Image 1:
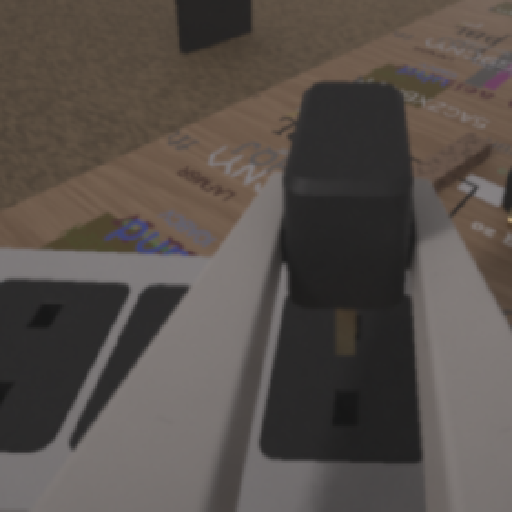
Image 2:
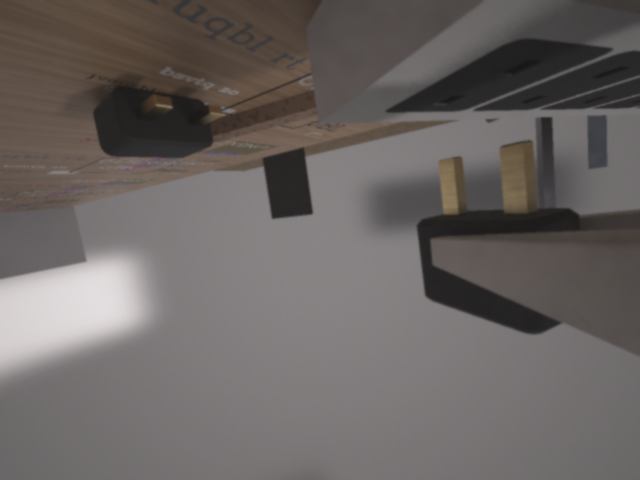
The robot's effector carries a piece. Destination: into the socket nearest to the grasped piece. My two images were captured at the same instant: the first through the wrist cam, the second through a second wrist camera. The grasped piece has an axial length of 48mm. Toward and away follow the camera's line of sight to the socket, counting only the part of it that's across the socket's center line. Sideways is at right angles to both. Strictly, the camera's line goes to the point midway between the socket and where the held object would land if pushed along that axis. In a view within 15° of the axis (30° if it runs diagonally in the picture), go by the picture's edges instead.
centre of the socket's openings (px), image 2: (480, 86)
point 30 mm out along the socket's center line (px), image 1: (354, 270)
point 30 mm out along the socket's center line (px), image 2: (487, 194)
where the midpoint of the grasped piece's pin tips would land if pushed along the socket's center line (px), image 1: (345, 354)
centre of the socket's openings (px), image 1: (348, 363)

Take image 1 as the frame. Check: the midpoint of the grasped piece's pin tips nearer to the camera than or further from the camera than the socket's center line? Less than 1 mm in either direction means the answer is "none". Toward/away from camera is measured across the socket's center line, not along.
further

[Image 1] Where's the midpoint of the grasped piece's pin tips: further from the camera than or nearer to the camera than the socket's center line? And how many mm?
3 mm further
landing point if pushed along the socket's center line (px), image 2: (474, 90)
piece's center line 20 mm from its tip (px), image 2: (484, 218)

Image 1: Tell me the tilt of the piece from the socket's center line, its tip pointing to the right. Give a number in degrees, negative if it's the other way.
2

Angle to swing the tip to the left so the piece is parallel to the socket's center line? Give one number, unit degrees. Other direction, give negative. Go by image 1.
2
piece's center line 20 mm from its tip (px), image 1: (349, 235)
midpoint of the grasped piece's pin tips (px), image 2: (479, 151)
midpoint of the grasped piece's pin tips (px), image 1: (348, 302)
